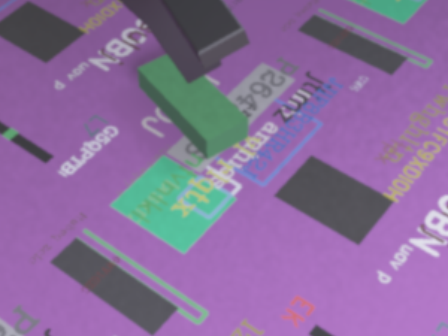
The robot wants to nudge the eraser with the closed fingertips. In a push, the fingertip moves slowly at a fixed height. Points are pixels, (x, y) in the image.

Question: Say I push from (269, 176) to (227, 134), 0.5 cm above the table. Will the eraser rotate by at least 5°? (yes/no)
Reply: no
